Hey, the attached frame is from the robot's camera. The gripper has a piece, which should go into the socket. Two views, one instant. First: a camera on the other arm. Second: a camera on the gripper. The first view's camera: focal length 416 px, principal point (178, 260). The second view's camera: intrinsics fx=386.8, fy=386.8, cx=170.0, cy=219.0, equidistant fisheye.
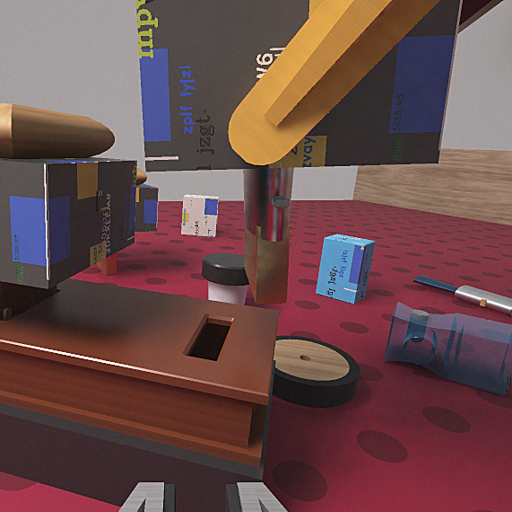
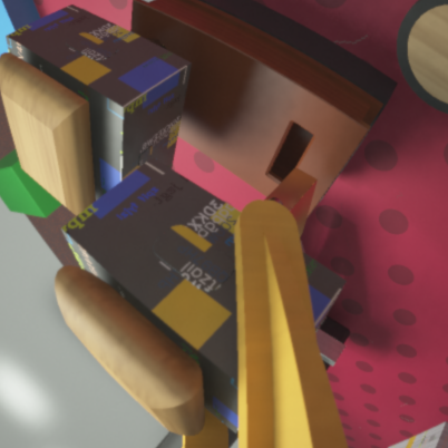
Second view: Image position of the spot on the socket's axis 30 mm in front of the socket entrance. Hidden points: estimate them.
(246, 205)
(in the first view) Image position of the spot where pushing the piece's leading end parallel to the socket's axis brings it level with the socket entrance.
(256, 339)
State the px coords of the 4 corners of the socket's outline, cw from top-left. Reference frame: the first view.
(207, 314), (232, 319), (216, 359), (185, 353)
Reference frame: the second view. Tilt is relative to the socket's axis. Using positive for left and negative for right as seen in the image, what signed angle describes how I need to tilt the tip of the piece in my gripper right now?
4°
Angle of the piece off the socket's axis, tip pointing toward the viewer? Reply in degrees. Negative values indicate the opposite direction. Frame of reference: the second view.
+4
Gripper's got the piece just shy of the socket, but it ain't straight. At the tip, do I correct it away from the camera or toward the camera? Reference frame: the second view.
Away
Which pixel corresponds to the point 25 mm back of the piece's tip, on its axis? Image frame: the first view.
(265, 198)
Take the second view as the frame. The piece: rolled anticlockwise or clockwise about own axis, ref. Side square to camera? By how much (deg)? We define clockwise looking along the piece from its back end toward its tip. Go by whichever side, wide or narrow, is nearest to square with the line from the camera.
Anticlockwise, 18°
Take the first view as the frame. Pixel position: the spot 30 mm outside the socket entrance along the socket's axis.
(220, 237)
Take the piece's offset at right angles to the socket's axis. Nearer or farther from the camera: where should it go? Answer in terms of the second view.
farther
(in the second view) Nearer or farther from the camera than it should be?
nearer
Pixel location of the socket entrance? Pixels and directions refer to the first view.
(211, 334)
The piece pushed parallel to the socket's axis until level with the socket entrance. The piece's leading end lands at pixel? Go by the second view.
(320, 173)
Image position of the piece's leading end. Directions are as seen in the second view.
(300, 202)
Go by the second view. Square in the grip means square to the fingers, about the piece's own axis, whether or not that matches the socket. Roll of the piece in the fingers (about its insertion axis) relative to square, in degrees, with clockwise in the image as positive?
-13°
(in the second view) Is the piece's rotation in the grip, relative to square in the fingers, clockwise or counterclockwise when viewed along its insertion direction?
Counterclockwise
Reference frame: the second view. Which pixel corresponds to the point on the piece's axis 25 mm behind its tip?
(256, 251)
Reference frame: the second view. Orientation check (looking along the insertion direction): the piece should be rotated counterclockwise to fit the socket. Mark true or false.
False
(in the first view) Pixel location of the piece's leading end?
(263, 284)
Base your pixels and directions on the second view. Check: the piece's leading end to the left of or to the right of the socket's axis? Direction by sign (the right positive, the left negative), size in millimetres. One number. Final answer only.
+13
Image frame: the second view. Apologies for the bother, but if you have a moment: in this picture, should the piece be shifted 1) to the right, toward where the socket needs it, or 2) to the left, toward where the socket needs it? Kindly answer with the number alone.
2
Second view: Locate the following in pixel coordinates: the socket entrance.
(288, 156)
